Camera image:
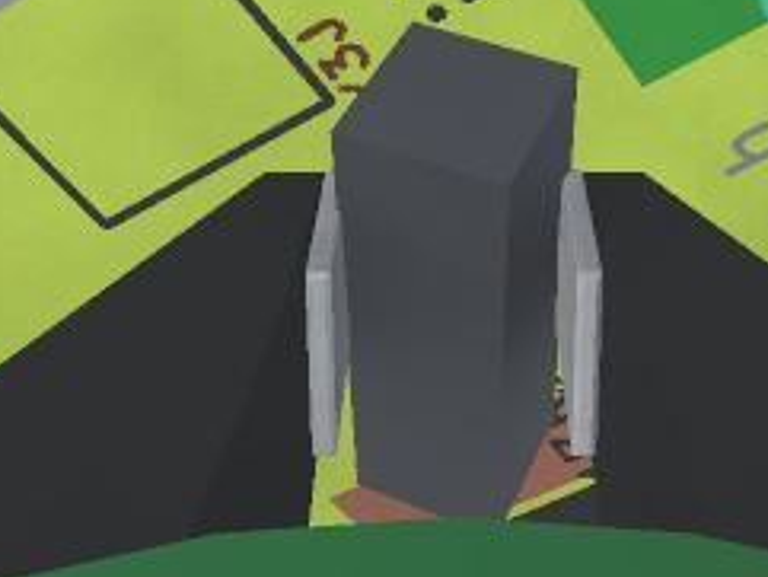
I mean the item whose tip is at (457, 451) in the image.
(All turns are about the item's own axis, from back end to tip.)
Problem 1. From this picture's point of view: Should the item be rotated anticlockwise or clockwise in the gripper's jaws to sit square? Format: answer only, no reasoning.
anticlockwise
